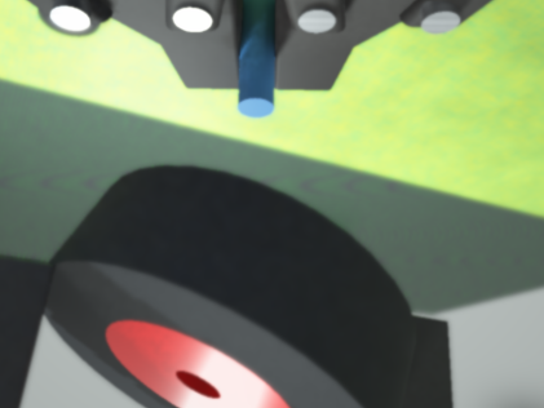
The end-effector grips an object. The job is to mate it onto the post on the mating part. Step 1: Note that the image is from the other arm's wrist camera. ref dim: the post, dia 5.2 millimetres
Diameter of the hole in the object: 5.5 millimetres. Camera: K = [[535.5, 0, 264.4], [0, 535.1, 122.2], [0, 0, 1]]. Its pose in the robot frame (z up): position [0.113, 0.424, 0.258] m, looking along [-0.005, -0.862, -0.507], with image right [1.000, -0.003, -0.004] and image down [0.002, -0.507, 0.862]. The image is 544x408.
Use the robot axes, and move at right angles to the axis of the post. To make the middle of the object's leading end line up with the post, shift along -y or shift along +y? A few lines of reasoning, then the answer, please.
Move right ≈ 0.2 mm, along [1.00, -0.04, 0.01]
Move to the far side ≈ -3.2 mm, along [-0.04, -1.00, 0.00]
y: 0.2 × -0.04 + -3.2 × -1.0 = 3.2 mm
Answer: +y
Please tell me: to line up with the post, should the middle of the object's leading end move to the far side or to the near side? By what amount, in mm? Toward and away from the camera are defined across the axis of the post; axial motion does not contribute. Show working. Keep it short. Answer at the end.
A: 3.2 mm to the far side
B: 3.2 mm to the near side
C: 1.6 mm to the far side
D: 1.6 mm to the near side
Leading end at (248, 281), post at (255, 108)
Gap along the axis ≈ 23.3 mm
Pushed straight on, it lands at (254, 120)
Its miss has a component of 11.5 px to the far side
Scale that way ≈ 3.63 px/mm
Offset = 11.5 / 3.63 = 3.2 mm
Answer: B
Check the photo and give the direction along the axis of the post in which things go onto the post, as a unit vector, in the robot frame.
[0.01, 0.00, -1.00]
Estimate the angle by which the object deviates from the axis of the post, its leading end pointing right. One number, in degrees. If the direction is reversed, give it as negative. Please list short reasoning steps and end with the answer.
Leading end at (248, 281)
10 mm back along its center line: (212, 356)
If it were straight, that would be at (245, 370)
The difference has a component of 33.6 px left
At about 8.88 px/mm, that's 33.6 / 8.88 = 3.8 mm
Its rear end leans asin(3.8 / 10) = 22° that way, so its leading end points right
Answer: 22
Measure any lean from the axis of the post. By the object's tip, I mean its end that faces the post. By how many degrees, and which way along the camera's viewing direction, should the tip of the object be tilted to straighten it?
15° toward the camera
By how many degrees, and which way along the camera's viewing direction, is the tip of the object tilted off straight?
15° away from the camera
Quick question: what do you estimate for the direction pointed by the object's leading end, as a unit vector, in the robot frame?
[0.38, -0.26, -0.89]
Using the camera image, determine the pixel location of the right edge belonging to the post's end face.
(274, 109)
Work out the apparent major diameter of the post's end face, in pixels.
37 px
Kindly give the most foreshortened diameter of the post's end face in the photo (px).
19 px
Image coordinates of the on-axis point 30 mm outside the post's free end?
(248, 335)
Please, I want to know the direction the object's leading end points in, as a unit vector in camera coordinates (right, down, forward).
[0.39, -0.63, 0.67]
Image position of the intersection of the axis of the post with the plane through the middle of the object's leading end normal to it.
(250, 274)
